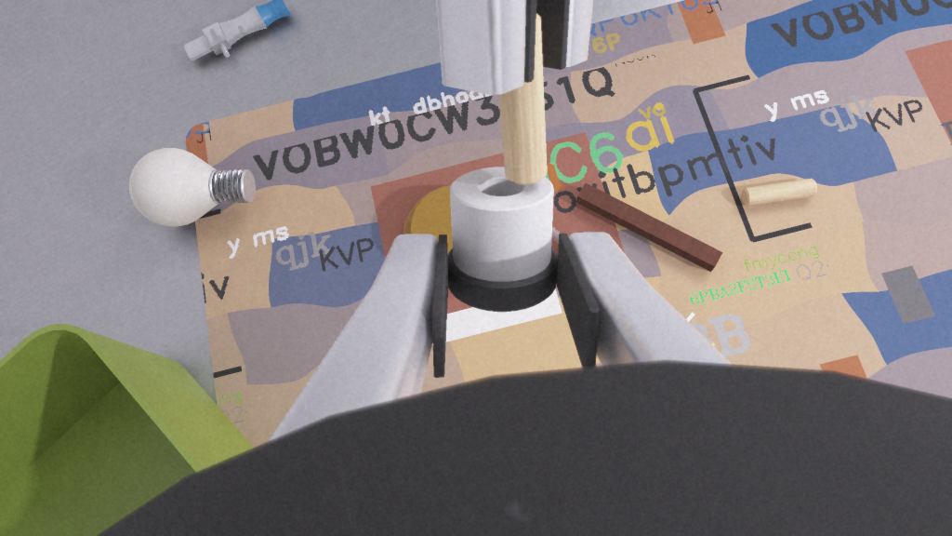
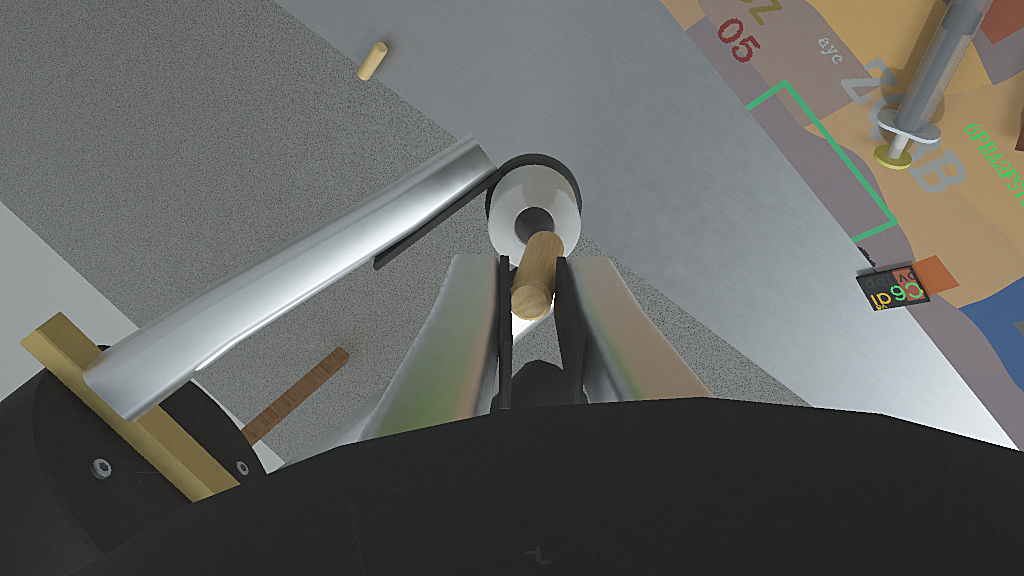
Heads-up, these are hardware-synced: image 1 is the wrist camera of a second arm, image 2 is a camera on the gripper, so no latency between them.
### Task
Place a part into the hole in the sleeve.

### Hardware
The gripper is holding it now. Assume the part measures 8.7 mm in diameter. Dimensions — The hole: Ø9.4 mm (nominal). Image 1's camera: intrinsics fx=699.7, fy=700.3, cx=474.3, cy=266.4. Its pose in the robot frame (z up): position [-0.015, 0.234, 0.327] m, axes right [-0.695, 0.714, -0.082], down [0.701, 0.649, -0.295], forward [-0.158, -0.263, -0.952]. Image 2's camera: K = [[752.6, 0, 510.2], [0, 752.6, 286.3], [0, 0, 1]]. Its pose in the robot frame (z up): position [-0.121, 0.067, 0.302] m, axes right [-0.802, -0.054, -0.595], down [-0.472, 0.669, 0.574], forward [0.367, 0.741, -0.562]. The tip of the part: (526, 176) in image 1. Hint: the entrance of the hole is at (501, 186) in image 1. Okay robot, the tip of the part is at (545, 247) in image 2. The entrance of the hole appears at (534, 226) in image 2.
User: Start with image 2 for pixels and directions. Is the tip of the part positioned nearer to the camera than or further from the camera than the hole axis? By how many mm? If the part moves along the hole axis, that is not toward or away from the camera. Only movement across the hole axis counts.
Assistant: further, 4.6 mm
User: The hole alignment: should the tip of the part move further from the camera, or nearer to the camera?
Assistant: nearer
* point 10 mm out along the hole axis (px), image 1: (501, 141)
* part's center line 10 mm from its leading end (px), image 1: (523, 132)
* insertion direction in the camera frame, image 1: [0.02, 0.86, 0.51]
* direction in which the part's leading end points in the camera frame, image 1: [0.10, 0.80, 0.59]
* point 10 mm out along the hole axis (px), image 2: (535, 239)
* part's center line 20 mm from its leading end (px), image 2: (536, 277)
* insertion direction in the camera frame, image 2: [0.01, -0.37, 0.93]
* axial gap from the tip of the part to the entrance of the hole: 2.2 mm
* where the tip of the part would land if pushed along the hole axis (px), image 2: (545, 244)
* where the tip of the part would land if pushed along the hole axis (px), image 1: (526, 186)
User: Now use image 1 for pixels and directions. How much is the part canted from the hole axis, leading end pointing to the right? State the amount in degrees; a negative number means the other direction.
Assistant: 4.0
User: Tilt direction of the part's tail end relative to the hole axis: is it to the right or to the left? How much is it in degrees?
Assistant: left, 4.0°
